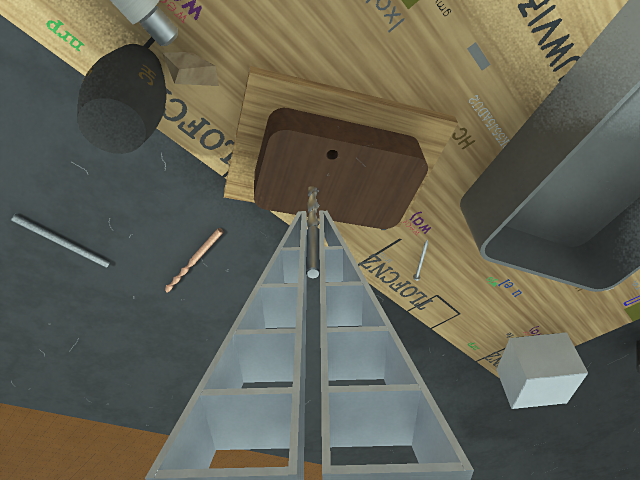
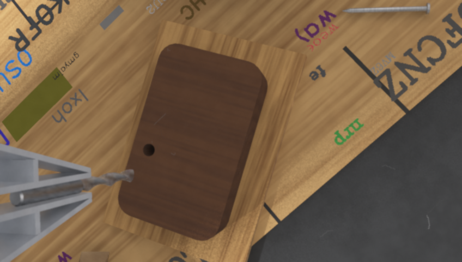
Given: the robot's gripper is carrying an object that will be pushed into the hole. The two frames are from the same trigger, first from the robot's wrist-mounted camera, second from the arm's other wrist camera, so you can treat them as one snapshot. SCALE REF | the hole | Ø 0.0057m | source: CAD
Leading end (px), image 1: [313, 188]
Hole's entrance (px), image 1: [332, 154]
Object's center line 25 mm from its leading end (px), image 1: [313, 221]
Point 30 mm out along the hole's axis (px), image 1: [339, 195]
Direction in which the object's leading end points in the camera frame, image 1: [-0.01, -0.59, 0.81]
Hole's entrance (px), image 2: [148, 150]
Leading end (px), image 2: [131, 175]
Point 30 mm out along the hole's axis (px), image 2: [117, 148]
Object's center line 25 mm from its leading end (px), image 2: [90, 183]
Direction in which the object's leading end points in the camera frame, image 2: [0.35, -0.01, 0.94]
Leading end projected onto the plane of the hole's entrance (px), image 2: [152, 173]
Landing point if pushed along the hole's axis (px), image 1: [310, 159]
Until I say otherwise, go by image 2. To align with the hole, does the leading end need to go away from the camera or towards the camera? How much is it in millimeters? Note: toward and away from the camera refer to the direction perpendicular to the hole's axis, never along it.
Away, 1.9 mm
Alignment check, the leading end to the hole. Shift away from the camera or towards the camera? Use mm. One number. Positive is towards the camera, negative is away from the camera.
-1.9
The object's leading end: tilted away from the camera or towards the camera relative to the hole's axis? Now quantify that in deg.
Towards, 8°
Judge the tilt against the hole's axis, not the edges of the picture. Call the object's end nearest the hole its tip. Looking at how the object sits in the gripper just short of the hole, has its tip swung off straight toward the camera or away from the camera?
Its tip has swung 8° toward the camera.
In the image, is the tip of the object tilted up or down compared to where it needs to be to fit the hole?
up
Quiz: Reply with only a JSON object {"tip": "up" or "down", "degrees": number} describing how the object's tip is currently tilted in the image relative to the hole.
{"tip": "up", "degrees": 4}
